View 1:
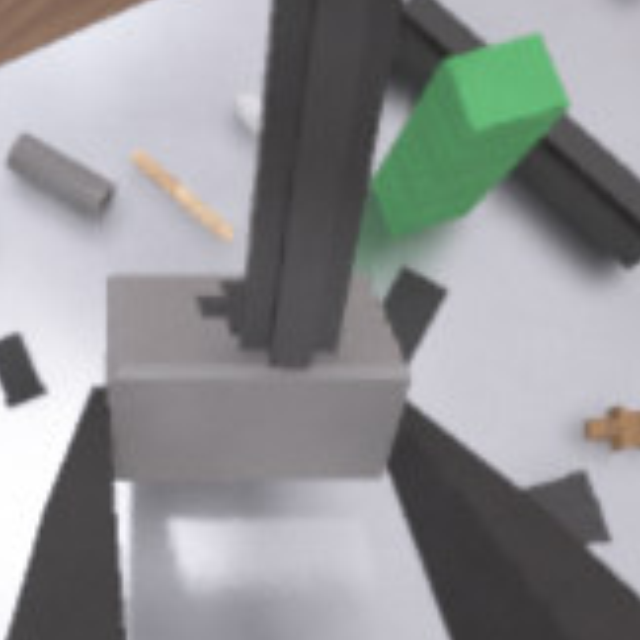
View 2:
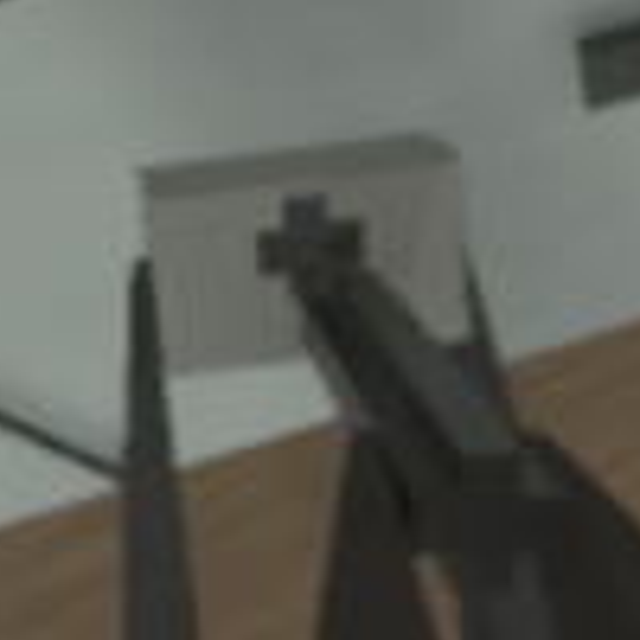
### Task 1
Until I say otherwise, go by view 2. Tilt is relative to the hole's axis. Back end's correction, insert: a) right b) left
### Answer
a

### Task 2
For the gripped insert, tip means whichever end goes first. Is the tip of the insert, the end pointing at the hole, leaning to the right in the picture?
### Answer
Yes

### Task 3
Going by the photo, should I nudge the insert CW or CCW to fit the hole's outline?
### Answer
Nudge it 7° CCW.

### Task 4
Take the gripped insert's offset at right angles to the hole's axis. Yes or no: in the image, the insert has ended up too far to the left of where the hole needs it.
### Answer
No

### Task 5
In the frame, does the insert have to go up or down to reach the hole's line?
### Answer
It has to go up in the frame.
